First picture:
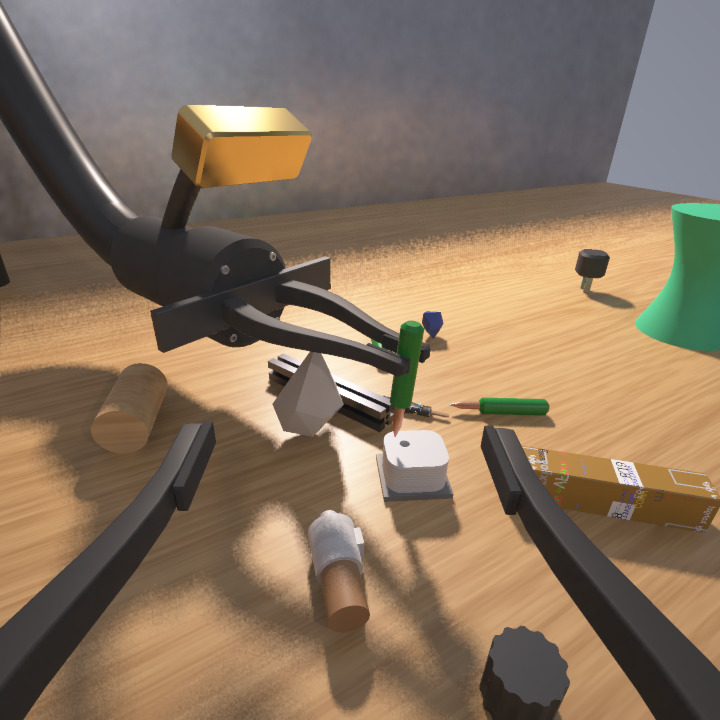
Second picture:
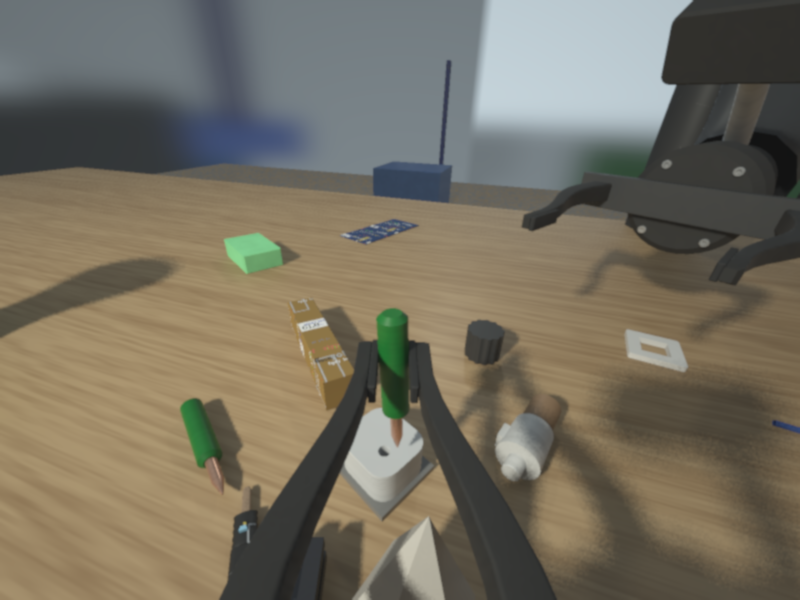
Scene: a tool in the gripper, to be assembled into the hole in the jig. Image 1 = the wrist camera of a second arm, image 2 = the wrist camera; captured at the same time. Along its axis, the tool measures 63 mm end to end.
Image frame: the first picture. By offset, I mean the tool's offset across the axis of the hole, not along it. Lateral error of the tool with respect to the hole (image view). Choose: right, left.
Left
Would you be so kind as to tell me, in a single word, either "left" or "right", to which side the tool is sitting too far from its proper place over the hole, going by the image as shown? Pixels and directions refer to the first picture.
left
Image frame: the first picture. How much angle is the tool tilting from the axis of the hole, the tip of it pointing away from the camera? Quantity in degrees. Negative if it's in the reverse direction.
-1
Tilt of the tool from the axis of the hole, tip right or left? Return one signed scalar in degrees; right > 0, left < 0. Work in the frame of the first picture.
-4
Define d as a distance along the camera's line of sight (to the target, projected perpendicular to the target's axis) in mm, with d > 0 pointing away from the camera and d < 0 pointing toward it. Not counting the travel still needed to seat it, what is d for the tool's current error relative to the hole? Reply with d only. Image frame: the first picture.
-3.2
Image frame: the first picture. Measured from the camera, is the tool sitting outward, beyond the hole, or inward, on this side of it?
Inward
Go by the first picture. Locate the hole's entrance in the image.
(404, 443)
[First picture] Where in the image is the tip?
(395, 436)
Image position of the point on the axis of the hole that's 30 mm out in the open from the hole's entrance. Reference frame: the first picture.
(409, 395)
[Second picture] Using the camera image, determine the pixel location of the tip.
(397, 446)
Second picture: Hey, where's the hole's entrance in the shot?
(384, 451)
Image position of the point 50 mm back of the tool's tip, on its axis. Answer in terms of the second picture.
(393, 346)
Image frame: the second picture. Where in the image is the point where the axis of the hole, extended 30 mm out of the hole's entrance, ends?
(384, 400)
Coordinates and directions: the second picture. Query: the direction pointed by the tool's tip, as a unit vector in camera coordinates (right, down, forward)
[0.02, 0.89, 0.45]
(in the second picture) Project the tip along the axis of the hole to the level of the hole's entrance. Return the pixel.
(397, 456)
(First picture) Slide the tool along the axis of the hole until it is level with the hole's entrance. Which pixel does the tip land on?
(394, 446)
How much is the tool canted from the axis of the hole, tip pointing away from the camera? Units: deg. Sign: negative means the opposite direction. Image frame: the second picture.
-3
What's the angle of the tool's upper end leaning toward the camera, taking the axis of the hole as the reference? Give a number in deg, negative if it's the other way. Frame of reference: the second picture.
-3
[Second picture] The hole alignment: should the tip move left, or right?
left
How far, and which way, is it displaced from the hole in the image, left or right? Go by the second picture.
5.5 mm right
